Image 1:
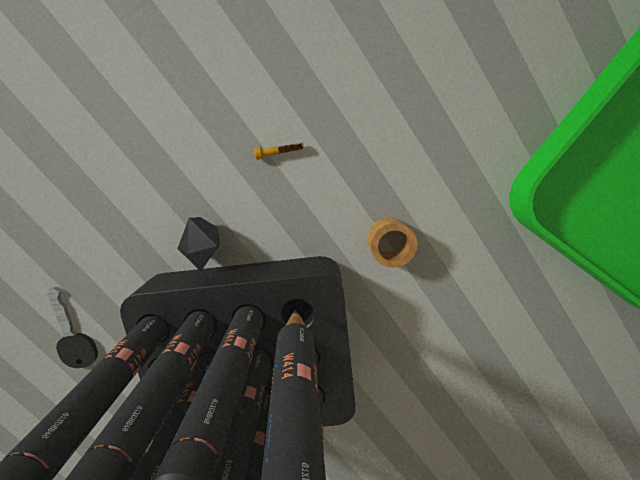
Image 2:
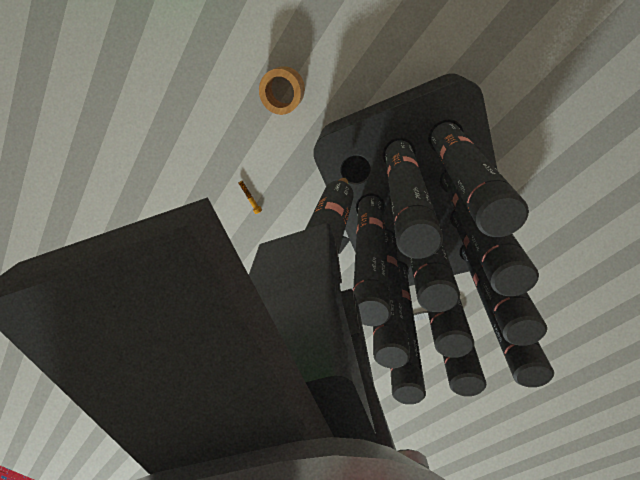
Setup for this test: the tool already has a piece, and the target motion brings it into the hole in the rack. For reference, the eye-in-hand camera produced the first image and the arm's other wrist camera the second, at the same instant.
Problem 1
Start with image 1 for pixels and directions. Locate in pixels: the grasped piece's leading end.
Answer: (295, 311)
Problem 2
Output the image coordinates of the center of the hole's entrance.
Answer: (297, 314)
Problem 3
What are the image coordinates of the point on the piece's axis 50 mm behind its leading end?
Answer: (294, 373)
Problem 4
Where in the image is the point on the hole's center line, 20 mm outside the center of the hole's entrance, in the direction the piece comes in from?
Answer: (294, 335)
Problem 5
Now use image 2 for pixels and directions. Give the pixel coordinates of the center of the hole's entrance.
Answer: (355, 169)
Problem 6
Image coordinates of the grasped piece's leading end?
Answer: (345, 177)
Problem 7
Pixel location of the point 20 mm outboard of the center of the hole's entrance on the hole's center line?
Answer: (354, 182)
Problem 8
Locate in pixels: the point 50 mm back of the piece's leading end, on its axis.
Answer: (331, 213)
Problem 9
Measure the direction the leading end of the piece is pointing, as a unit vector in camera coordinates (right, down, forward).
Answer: [0.19, -0.47, 0.86]
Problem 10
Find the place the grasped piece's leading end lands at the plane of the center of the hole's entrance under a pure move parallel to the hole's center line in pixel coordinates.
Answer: (345, 172)
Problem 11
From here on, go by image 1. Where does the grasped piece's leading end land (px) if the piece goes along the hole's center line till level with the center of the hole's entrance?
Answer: (296, 303)
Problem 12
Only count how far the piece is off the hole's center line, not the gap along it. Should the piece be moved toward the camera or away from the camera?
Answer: away from the camera
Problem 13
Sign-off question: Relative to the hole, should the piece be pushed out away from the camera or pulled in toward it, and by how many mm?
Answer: Out away from the camera, 6 mm
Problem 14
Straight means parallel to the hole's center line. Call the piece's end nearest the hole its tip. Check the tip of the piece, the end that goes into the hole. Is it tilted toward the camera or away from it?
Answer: Away from it
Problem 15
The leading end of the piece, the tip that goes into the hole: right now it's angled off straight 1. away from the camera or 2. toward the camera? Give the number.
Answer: 1
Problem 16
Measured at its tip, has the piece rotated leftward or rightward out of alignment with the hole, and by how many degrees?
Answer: Leftward, 3°
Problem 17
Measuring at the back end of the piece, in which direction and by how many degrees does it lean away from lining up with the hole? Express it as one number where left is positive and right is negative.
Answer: -3°
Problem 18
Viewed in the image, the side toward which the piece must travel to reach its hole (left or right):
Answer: Right
